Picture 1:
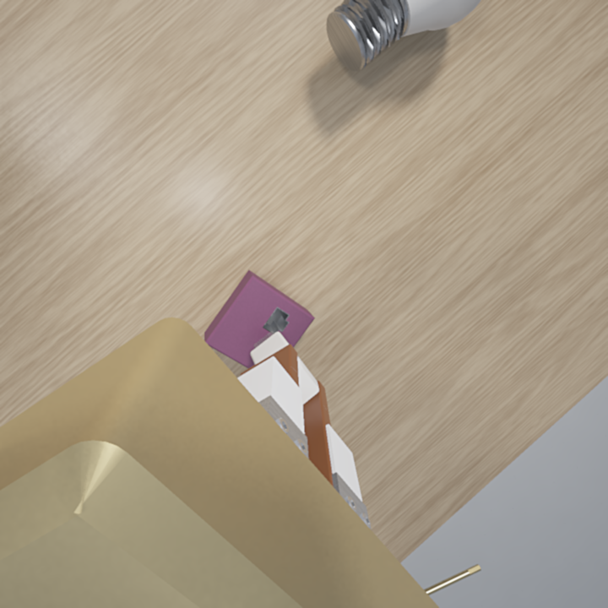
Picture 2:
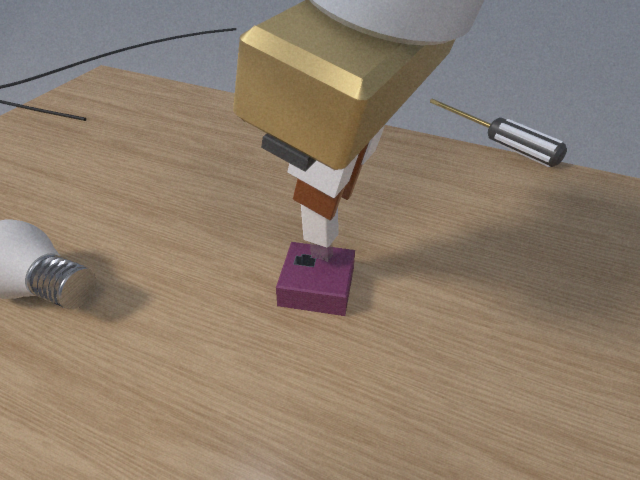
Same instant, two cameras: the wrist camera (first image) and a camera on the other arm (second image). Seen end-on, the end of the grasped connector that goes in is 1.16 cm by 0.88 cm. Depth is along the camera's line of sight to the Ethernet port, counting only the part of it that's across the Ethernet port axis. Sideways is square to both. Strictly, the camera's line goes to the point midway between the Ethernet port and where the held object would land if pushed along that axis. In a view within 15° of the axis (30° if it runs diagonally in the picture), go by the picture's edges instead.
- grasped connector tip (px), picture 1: (266, 342)
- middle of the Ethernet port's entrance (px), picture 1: (276, 321)
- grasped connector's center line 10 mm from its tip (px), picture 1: (270, 349)
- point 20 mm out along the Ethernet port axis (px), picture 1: (283, 334)
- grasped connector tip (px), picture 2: (321, 255)
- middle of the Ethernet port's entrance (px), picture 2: (304, 261)
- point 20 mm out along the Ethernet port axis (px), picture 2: (304, 237)
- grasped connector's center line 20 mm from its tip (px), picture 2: (320, 230)
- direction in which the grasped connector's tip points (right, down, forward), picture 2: [0.04, 0.75, 0.66]
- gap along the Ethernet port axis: 6.5 mm
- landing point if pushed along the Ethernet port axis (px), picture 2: (321, 263)
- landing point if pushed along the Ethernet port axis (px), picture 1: (264, 338)
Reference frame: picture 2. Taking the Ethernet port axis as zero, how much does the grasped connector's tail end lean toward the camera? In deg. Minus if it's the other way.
-1
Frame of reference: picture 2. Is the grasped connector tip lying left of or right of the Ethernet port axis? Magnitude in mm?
10.5 mm right
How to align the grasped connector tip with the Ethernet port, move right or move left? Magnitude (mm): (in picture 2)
10.5 mm left
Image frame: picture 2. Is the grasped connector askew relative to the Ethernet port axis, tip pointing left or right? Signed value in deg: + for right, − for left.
3
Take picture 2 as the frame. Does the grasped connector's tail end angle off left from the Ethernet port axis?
yes
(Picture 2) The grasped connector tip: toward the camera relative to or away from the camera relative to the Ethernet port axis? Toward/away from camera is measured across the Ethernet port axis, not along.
toward
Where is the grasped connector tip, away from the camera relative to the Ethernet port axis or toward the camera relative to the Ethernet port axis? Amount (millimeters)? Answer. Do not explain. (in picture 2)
1.7 mm toward
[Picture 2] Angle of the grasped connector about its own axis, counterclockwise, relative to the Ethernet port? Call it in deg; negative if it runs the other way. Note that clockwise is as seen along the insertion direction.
-18
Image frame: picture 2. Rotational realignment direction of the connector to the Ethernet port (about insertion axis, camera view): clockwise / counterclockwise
counterclockwise
